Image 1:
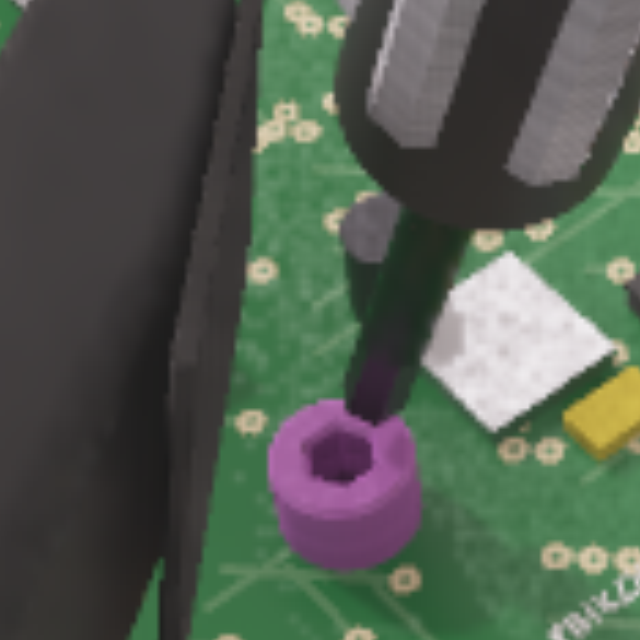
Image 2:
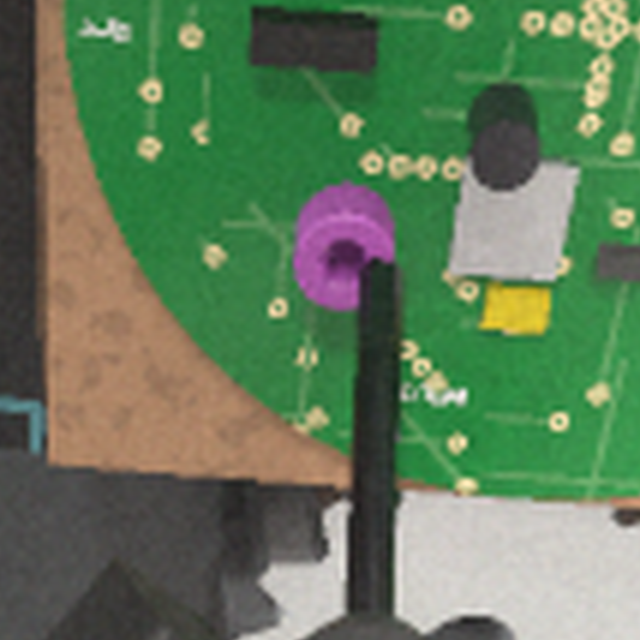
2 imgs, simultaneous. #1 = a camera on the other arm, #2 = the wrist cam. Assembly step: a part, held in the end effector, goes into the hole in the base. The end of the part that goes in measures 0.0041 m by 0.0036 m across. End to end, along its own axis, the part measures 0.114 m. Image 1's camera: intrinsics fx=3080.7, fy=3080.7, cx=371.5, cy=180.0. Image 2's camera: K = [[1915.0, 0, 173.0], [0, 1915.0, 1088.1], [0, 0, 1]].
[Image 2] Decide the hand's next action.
Tilt the part's back end 20 deg to the near side, pivoting on its tip. Move the part 3 mm left. Then guide it straight in.
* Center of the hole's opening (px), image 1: (340, 453)
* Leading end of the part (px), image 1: (372, 397)
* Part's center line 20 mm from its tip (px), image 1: (420, 266)
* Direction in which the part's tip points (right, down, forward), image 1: [-0.13, 0.42, 0.90]
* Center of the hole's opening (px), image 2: (344, 265)
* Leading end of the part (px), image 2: (382, 271)
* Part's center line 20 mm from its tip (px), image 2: (374, 459)
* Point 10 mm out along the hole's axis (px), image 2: (343, 323)
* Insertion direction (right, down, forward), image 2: [0.06, -0.78, 0.62]
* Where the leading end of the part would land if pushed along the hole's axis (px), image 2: (381, 259)
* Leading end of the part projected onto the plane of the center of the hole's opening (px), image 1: (375, 417)
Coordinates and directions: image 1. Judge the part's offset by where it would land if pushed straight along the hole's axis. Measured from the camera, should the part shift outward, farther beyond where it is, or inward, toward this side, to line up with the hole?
Inward
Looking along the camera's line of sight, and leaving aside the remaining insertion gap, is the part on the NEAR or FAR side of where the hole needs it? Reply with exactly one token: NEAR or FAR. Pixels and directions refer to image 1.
FAR
